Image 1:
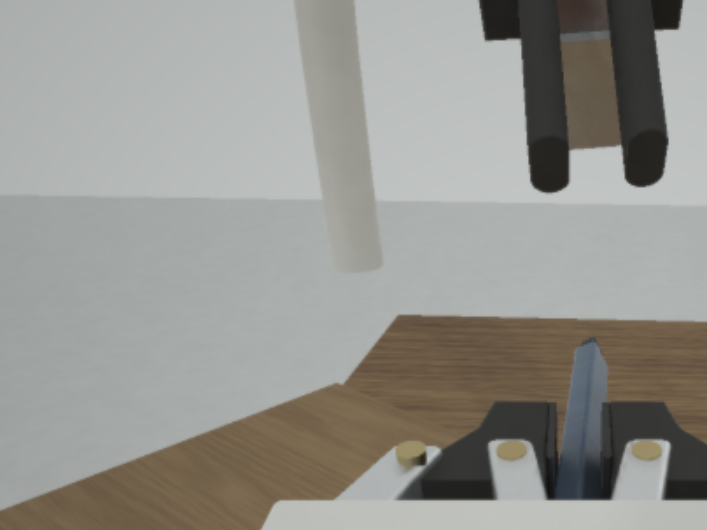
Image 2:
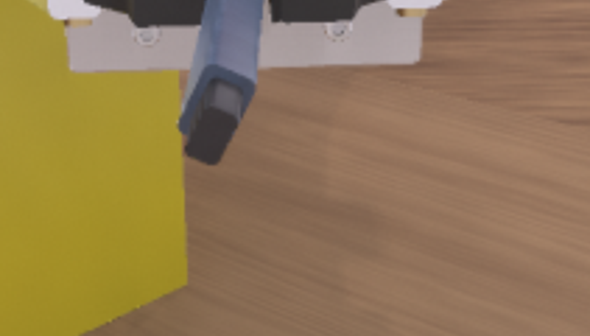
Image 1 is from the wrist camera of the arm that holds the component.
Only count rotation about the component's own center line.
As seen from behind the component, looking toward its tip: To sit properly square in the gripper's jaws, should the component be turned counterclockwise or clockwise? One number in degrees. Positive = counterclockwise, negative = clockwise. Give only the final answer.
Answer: -25
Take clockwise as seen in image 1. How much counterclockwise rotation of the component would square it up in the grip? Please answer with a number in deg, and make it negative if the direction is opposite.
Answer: -25
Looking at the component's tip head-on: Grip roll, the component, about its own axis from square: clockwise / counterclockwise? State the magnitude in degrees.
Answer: 25° clockwise
